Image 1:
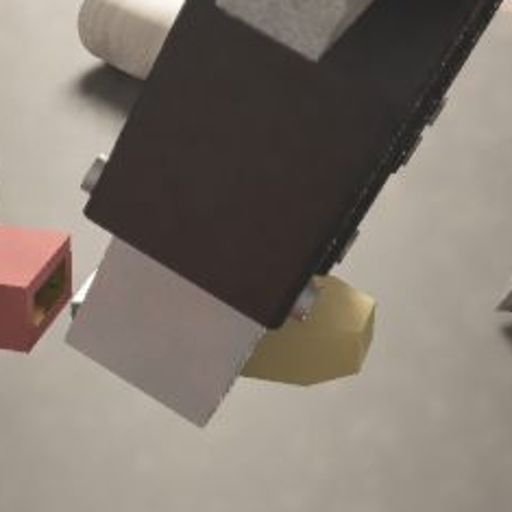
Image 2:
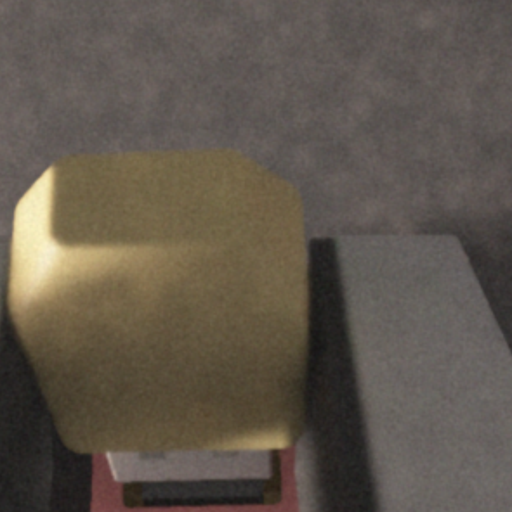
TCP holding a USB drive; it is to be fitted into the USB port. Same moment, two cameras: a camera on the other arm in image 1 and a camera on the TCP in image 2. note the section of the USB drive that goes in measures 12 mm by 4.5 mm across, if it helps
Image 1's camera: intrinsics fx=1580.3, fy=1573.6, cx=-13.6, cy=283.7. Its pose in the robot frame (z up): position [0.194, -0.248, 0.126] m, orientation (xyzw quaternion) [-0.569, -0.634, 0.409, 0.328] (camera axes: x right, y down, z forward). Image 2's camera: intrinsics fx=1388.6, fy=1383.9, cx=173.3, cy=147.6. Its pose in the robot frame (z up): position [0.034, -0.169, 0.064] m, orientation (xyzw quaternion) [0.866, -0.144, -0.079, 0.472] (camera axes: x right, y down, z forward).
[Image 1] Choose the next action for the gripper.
It's lined up and straight, so guide it straight in.
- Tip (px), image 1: [85, 295]
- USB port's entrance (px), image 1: [50, 292]
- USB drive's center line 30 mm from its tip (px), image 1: [303, 327]
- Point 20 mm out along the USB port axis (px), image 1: [190, 312]
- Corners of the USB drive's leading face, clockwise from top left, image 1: [99, 262], [99, 291], [71, 330], [70, 300]
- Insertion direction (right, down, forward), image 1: [-0.92, -0.13, 0.36]
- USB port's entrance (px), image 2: [201, 474]
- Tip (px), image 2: [193, 452]
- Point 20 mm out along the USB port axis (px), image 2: [184, 373]
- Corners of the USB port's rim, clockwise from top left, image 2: [123, 446], [280, 441], [282, 504], [122, 508]
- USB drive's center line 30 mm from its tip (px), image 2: [160, 269]
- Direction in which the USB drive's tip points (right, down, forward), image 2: [0.08, 0.54, 0.84]
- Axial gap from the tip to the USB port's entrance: 0.005 m
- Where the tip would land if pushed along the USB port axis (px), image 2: [197, 474]
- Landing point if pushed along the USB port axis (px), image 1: [51, 291]
